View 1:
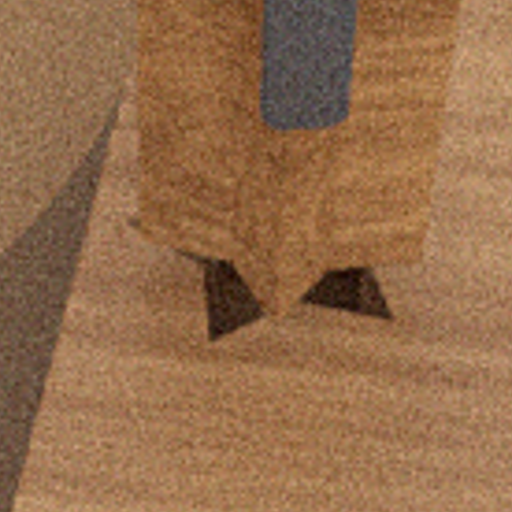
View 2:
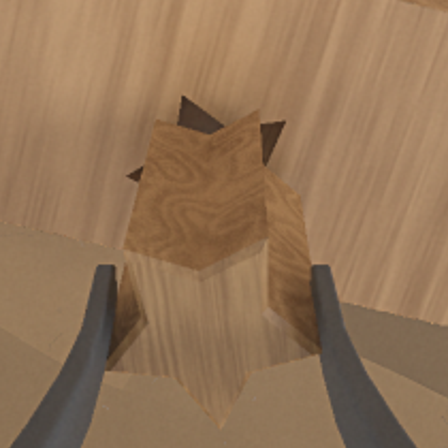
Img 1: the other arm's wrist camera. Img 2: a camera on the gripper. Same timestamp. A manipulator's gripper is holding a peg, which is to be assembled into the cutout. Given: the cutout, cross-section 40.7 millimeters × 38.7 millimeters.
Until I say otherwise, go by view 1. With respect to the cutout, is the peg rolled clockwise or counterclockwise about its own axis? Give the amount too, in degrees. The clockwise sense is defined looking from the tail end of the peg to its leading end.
Counterclockwise, 22°
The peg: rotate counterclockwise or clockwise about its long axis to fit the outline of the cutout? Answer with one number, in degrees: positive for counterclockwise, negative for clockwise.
-22
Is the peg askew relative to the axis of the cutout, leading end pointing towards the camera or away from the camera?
Towards
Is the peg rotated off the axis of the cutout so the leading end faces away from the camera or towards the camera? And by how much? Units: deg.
Towards, 2°
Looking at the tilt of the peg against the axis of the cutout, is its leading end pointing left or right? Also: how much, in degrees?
Left, 1°
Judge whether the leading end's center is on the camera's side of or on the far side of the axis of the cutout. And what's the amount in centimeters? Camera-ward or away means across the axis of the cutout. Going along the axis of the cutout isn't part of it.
0.0 cm
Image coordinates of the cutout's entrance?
[278, 239]
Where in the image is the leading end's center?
[283, 225]
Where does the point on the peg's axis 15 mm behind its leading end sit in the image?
[288, 142]
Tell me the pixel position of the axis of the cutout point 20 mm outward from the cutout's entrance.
[283, 131]
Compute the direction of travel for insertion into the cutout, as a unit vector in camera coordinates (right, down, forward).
[-0.05, 0.61, 0.79]
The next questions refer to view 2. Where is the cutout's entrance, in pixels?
[215, 172]
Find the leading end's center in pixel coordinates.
[215, 176]
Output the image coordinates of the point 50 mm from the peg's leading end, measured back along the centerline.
[207, 321]
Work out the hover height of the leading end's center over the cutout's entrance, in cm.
0.3 cm
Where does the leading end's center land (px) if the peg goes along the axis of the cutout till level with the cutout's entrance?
[215, 170]
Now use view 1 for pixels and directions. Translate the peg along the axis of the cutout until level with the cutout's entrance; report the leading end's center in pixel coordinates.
[282, 240]
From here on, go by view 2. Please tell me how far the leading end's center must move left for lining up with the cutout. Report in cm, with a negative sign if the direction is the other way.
0.0
